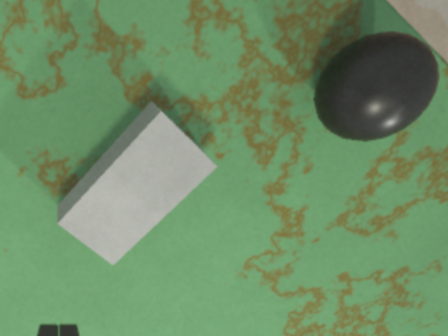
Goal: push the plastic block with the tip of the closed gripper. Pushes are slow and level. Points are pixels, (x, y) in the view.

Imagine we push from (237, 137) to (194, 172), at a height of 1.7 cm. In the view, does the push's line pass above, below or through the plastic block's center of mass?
Below it

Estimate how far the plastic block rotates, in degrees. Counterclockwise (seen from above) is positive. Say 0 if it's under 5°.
-9
